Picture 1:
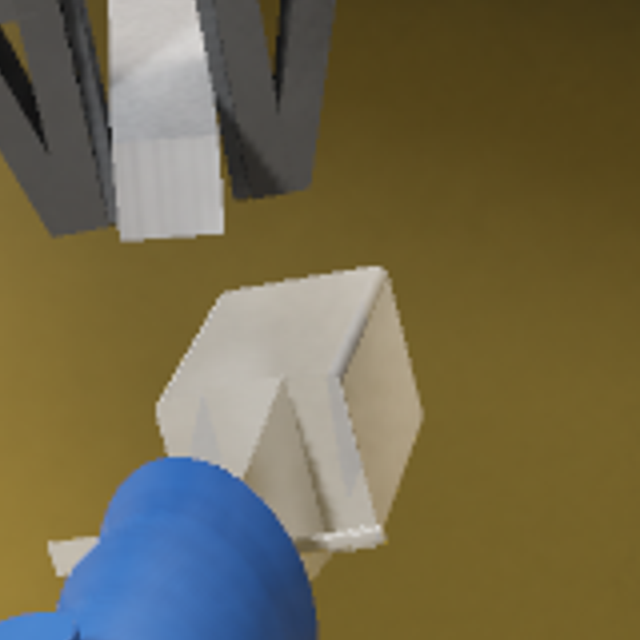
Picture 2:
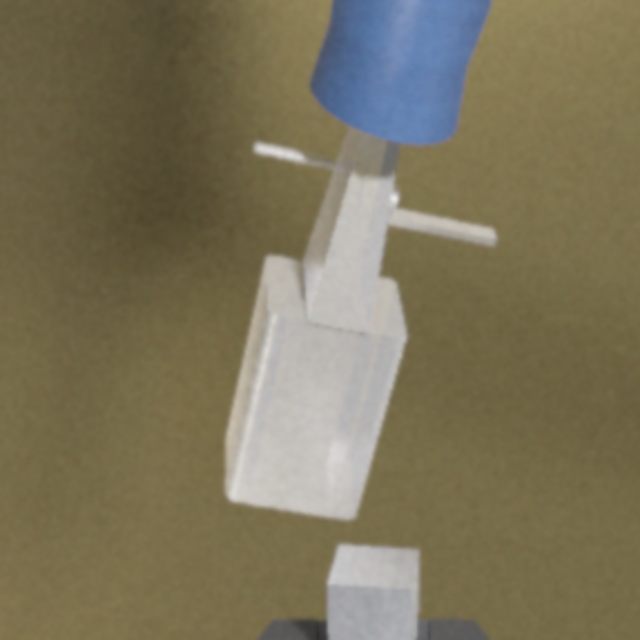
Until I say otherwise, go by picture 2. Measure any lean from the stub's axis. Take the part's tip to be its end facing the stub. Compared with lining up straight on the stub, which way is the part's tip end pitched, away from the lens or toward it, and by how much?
Away from the lens, 5.7°
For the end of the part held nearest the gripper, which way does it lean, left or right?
right
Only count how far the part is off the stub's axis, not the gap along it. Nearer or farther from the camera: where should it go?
nearer
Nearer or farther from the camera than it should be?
farther
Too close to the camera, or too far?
Too far.
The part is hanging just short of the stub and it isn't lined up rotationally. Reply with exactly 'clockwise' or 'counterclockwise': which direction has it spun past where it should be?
counterclockwise
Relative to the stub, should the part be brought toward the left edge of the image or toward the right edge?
It should be brought toward the right edge.
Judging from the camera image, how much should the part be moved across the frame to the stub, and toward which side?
7.0 mm toward the right
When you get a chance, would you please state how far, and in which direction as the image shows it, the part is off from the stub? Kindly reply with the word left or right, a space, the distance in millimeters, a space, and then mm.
left 7.0 mm
